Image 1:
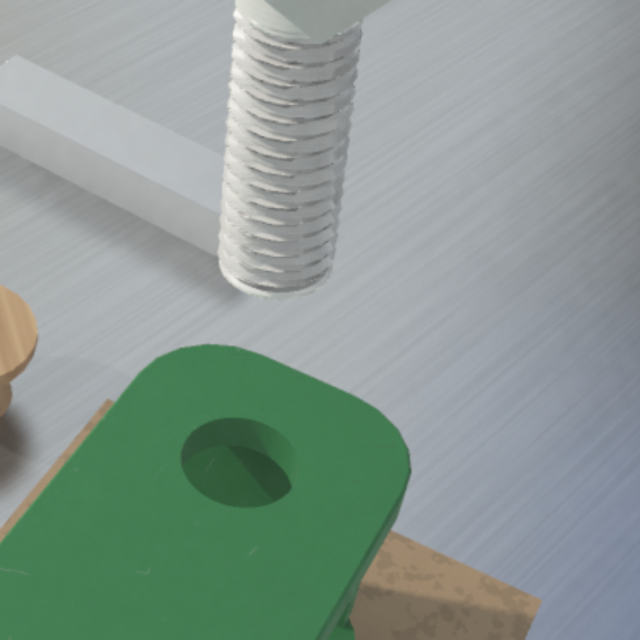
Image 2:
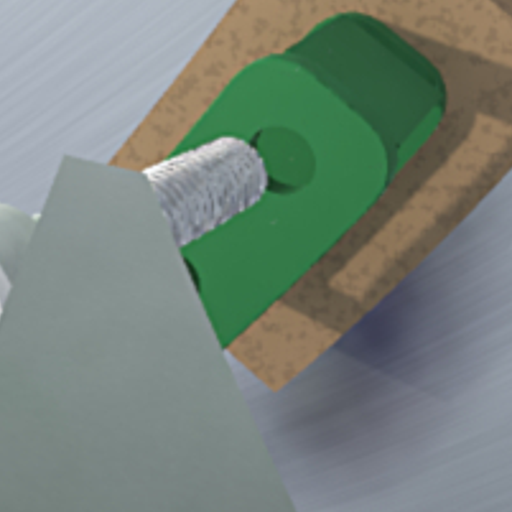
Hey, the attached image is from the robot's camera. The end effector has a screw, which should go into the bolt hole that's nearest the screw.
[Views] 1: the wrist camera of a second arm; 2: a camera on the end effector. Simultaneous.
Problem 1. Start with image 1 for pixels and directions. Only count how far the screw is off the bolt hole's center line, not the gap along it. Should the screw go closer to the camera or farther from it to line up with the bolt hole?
Closer

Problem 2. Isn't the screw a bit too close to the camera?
No

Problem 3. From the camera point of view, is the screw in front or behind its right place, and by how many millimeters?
Behind, 6.6 mm

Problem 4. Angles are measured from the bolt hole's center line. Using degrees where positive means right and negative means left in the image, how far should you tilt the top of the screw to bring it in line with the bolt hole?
4°

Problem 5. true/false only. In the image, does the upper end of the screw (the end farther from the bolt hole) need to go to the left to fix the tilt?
false

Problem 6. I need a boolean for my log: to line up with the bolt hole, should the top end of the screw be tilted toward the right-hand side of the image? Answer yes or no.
yes

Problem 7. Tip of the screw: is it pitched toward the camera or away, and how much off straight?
Toward, 3°
